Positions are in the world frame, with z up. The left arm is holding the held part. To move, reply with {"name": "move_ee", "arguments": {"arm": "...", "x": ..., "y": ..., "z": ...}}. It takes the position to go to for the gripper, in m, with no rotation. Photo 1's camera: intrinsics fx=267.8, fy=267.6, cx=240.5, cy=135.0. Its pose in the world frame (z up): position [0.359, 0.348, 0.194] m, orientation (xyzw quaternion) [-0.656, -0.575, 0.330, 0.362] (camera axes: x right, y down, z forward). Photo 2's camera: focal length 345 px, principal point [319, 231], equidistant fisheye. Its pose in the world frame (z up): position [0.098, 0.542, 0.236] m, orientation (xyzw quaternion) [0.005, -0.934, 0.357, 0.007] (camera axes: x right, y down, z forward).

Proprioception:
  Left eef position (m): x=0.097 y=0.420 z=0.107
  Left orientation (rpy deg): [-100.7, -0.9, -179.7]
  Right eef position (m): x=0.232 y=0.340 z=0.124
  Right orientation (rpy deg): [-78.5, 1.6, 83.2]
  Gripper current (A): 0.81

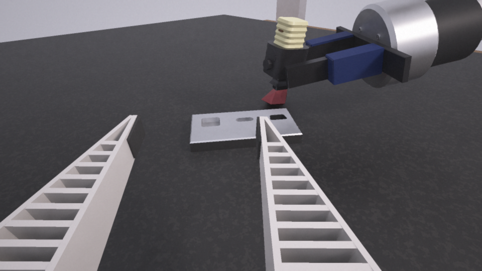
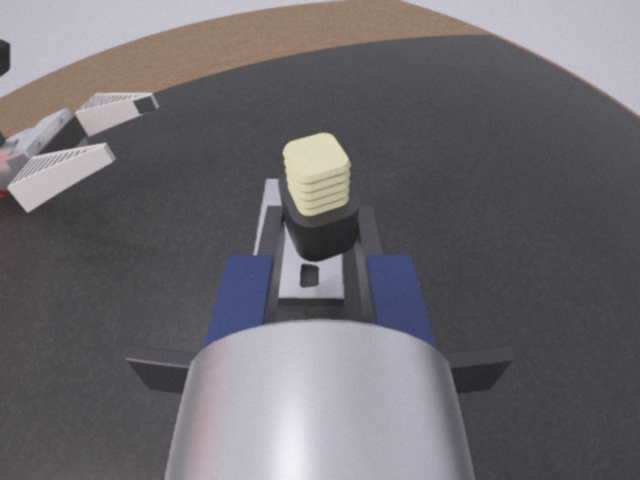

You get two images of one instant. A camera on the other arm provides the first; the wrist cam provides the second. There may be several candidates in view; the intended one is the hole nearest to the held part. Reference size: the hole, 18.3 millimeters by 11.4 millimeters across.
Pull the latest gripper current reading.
0.81 A
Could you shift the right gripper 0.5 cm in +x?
{"name": "move_ee", "arguments": {"arm": "right", "x": 0.237, "y": 0.340, "z": 0.124}}
